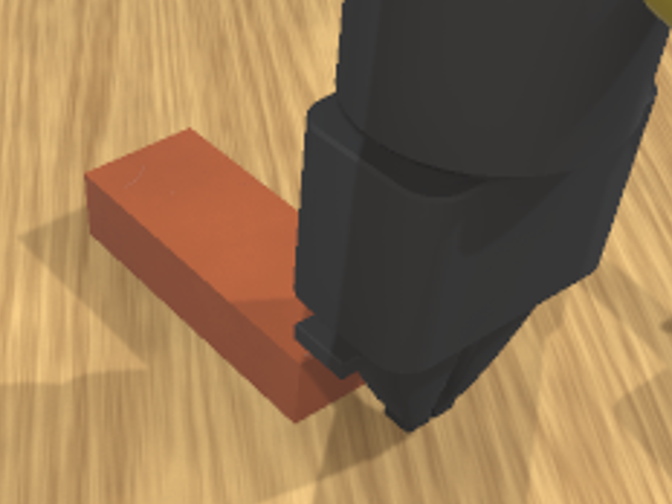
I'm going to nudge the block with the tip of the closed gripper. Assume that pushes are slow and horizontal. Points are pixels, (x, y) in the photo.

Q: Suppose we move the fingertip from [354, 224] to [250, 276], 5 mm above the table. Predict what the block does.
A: It slides along with almost no turn.
